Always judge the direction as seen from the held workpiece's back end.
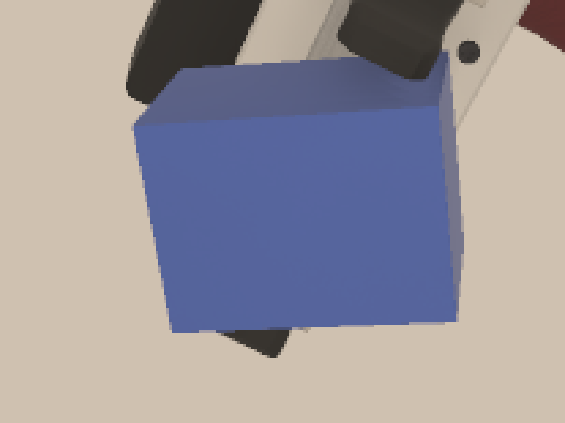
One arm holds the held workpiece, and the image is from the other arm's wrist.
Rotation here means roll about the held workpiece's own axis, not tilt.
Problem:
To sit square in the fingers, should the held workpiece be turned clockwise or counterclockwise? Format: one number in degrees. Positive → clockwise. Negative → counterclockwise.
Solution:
-32
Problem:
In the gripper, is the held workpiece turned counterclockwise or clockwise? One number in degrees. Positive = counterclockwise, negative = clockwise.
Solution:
-32
